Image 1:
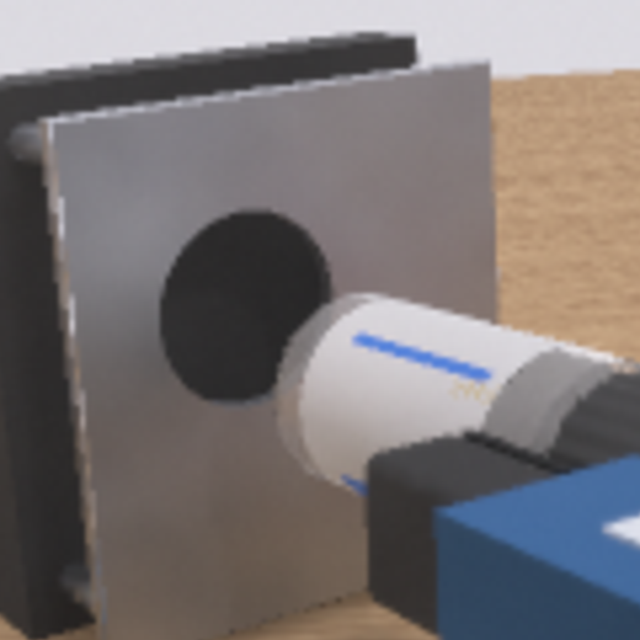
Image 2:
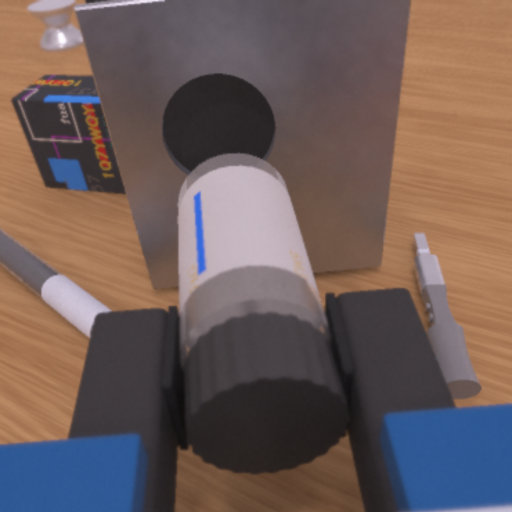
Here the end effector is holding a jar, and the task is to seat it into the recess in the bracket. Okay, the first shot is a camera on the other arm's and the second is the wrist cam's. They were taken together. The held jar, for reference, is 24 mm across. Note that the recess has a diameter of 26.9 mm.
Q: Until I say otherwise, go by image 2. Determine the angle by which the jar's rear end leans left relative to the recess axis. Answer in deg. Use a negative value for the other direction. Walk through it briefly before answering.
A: Leading end at (233, 200)
50 mm back along its center line: (259, 372)
If it were straight, that would be at (243, 374)
The difference has a component of 16.5 px right
At about 6.54 px/mm, that's 16.5 / 6.54 = 2.5 mm
Its rear end leans asin(2.5 / 50) = 3° that way, so its leading end points left
Final answer: -3
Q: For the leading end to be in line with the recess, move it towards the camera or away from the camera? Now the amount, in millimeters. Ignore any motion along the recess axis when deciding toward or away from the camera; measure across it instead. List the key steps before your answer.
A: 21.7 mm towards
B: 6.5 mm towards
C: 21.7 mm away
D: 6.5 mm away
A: Image 2: leading end at (233, 200), recess at (219, 133)
Image 1: leading end at (344, 384), recess at (248, 310)
Let g be the gap along the axis, d the offset away from image 2's camera, and s the offset to the right in image 2
s ≈ 2.5 mm
In image 2 it looks 13.9 mm out along the axis: 0.41 g + 0.91 d - 0.02 s = 13.9
In image 1 it looks 5.0 mm across the axis (down is positive): 0.92 d - 0.38 s = 5.0
Solving: g = 19.7 mm, d = 6.5 mm
Final answer: B
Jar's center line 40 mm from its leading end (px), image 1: (562, 457)
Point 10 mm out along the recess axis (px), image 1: (287, 323)
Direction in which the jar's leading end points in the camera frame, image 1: [-0.59, -0.20, 0.78]
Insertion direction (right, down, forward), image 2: [-0.05, -0.71, 0.71]
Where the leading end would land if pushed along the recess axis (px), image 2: (230, 158)
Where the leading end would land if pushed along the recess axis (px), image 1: (265, 354)
